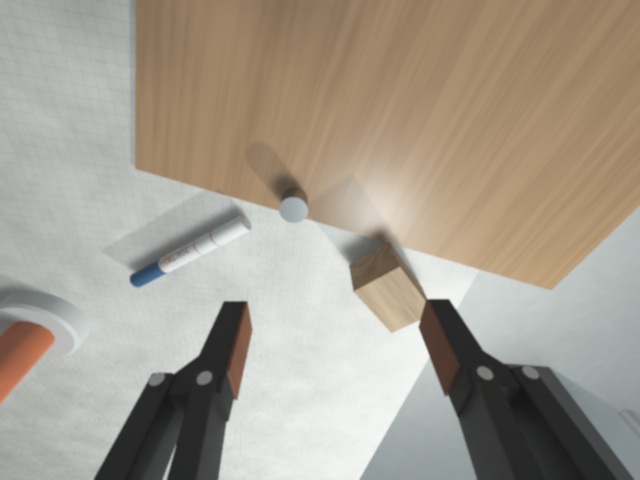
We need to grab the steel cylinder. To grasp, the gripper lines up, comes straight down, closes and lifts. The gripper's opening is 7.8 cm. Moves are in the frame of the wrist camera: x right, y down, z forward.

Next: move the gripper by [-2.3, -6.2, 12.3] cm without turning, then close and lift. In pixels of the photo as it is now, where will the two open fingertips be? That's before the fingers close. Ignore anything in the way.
[258, 208] and [346, 208]

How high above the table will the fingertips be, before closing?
1.2 cm

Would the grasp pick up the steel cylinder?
Yes.
